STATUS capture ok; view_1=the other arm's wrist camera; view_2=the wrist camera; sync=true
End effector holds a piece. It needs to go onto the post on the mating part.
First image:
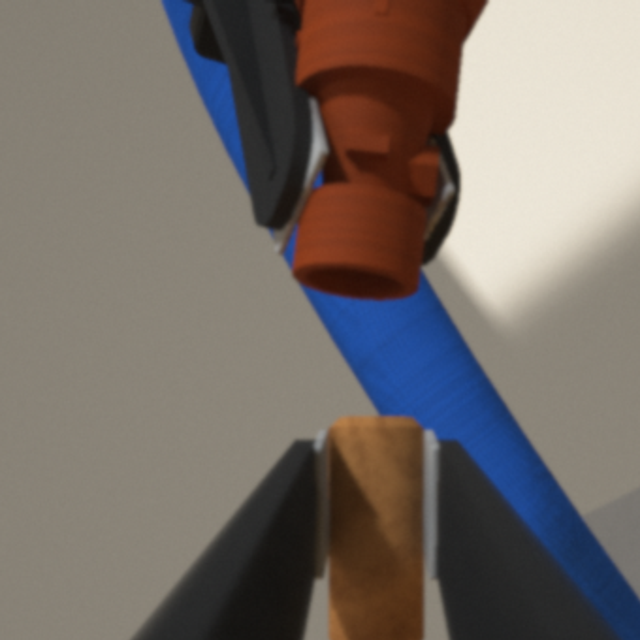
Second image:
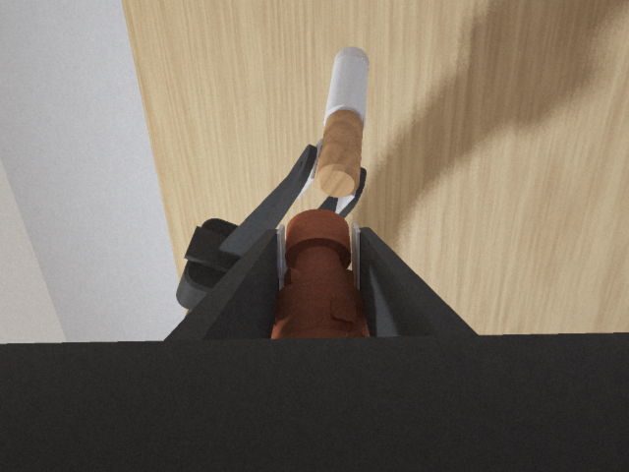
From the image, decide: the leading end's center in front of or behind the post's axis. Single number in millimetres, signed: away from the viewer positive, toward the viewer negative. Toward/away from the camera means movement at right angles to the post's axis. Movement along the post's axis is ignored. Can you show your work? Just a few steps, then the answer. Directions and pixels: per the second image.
The second image: leading end at [317, 230], post at [337, 184]
The first image: leading end at [355, 283], post at [376, 417]
Let g be the gap along the axis, d the offset away from the second image's camera, and s the offset to the right in the second image
s ≈ -5.2 mm
In the second image it looks 18.3 mm out along the axis: 0.66 g + 0.75 d + 0.02 s = 18.3
In the first image it looks 25.2 mm out along the axis: 1.0 g + 0.05 d - 0.02 s = 25.2
Solving: g = 25.0 mm, d = 2.6 mm
So: 2.6
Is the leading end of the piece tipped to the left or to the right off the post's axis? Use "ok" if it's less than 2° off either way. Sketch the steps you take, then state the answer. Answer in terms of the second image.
Leading end at [317, 230]
30 mm back along its center line: [318, 296]
If it were straight, that would be at [307, 296]
The difference has a component of 11.0 px to the right
At about 2.98 px/mm, that's 11.0 / 2.98 = 3.7 mm
Its back end leans asin(3.7 / 30) = 7° that way, so its leading end points to the left
So: Left
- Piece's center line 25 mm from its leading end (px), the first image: [369, 155]
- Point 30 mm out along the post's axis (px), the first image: [376, 262]
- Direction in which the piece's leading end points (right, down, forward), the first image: [-0.11, 0.99, -0.06]
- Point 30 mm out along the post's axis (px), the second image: [330, 237]
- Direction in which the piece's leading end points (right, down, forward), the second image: [-0.01, -0.74, 0.67]
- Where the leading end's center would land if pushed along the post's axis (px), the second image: [324, 187]
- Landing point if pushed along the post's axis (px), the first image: [355, 416]
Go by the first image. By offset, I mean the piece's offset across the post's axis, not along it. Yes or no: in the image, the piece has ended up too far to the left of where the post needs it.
Yes
